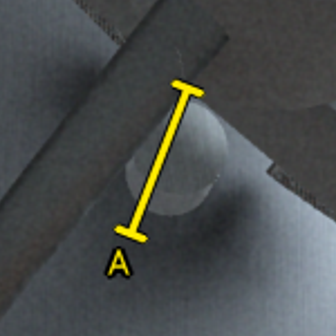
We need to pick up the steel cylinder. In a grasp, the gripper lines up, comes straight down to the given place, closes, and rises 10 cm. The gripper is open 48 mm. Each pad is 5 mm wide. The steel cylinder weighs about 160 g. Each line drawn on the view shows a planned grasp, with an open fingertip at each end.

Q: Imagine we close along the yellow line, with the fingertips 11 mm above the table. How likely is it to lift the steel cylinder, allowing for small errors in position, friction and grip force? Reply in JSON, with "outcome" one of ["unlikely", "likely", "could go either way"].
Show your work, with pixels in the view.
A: Open fingertips: [130, 233] and [187, 88]
Way in: clear.
The fingers overlap it by 26 mm from their tips.
Width at the pads: 26 mm
Once gripped, the pads press on it about 5° from head-on.
Weight: about 160 g
Center of mass: [174, 160], 4 mm horizontally from the middle of where it's gripped
The pads can hold that.
Answer: {"outcome": "likely"}
